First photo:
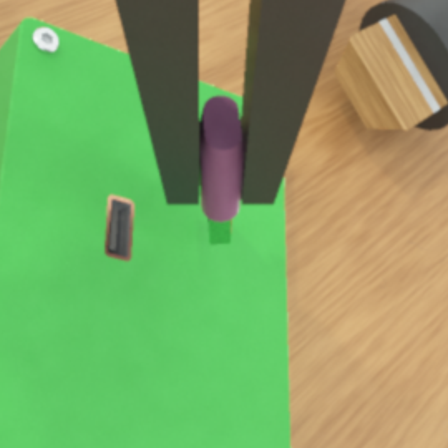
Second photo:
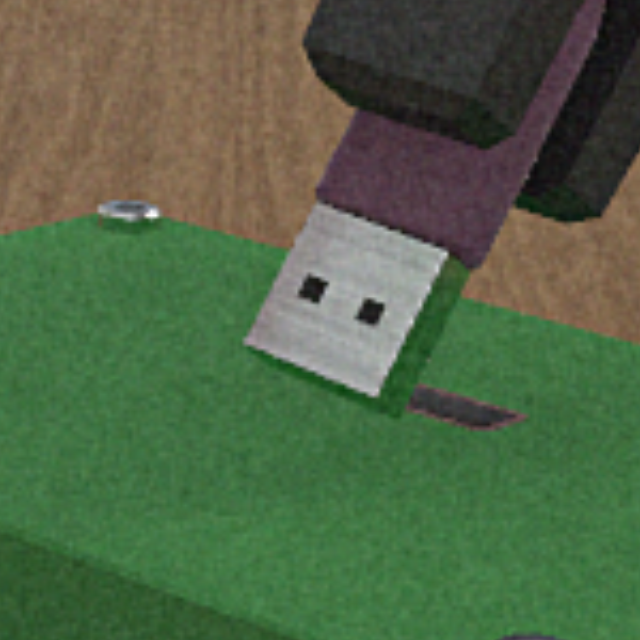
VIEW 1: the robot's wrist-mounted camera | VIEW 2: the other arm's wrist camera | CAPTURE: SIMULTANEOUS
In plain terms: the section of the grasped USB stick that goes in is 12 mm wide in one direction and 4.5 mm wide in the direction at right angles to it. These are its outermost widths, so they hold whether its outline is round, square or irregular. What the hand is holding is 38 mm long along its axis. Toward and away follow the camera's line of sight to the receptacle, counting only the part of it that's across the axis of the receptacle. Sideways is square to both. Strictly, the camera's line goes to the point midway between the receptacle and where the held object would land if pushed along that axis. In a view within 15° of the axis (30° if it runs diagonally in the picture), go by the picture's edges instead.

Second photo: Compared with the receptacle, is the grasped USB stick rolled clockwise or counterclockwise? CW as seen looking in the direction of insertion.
Counterclockwise
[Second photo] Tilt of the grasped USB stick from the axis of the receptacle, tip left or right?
Left
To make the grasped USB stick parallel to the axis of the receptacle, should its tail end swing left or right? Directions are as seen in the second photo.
Left
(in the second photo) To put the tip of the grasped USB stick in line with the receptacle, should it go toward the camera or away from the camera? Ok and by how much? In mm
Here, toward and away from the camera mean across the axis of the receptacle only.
Away, 18.8 mm
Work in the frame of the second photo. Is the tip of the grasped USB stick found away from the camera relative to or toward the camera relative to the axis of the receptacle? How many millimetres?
Toward, 18.8 mm
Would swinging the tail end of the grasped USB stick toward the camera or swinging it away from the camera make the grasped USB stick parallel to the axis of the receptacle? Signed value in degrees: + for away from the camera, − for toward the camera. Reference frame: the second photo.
-25
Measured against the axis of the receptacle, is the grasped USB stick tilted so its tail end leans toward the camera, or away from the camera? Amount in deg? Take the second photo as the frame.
Away, 25 degrees
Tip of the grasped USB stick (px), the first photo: [217, 219]
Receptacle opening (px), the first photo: [119, 227]
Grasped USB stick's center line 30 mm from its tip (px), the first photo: [221, 145]
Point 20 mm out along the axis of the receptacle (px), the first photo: [170, 195]
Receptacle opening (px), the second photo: [436, 403]
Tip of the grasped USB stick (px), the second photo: [319, 383]
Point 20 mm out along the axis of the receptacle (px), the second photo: [450, 149]
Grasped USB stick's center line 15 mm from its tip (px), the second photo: [412, 198]
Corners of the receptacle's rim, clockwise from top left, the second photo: [354, 391], [392, 379], [519, 416], [481, 429]
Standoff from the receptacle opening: 6.7 mm
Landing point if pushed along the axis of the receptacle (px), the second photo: [314, 474]
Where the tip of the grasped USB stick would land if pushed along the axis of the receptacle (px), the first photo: [200, 229]
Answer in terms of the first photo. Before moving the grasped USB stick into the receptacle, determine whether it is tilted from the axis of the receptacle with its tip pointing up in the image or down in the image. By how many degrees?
Down, 24 degrees
